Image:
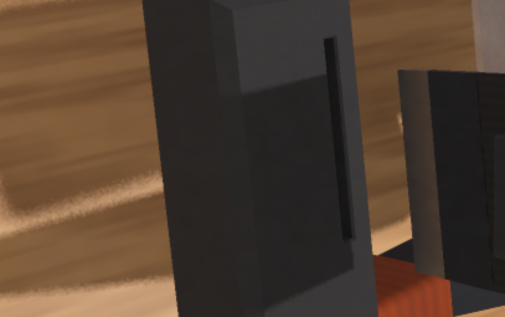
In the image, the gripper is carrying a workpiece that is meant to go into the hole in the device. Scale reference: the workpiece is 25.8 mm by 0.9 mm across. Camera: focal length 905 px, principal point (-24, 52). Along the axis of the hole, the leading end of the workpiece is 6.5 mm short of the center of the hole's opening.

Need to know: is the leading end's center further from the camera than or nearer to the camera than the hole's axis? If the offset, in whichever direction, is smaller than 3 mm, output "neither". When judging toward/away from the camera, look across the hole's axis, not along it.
Further

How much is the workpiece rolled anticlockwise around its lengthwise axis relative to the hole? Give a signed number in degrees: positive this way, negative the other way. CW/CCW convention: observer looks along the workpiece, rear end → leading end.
0

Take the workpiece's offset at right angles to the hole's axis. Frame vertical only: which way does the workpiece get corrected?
Toward the top

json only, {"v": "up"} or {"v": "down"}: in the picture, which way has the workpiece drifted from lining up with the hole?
{"v": "down"}

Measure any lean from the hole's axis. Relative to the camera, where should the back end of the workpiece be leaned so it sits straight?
Toward the camera
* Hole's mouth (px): (339, 140)
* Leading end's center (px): (408, 170)
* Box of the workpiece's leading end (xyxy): [397, 70, 419, 269]
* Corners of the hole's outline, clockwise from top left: (325, 39), (335, 37), (354, 239), (344, 242)
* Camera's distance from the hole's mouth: 12.6 cm
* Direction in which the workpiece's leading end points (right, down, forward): [-0.48, -0.02, 0.87]
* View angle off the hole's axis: 46°
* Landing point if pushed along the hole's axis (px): (367, 163)
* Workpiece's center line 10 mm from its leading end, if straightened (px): (482, 184)
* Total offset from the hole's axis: 5.8 mm
